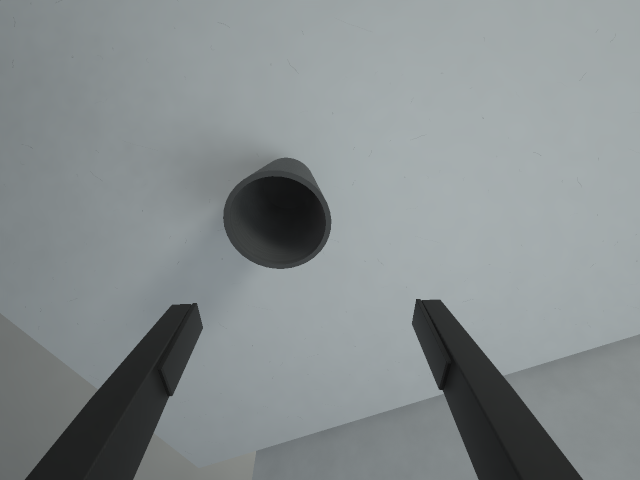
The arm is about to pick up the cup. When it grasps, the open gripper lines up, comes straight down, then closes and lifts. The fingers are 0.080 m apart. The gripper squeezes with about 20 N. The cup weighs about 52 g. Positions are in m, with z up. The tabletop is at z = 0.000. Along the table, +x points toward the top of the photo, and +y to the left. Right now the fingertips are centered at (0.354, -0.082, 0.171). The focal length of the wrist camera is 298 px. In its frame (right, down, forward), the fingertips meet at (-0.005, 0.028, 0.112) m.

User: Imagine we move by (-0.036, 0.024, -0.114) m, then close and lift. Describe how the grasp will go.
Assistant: It slips out as the fingers close.

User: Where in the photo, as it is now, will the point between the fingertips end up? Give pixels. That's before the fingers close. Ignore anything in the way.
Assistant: (278, 248)

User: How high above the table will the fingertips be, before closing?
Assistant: 0.057 m

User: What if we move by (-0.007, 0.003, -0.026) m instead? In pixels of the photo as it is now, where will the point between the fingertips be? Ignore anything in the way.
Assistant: (301, 287)

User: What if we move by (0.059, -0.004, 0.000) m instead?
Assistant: (316, 152)

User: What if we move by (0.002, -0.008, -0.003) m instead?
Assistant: (328, 303)

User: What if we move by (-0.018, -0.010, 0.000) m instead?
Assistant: (332, 347)
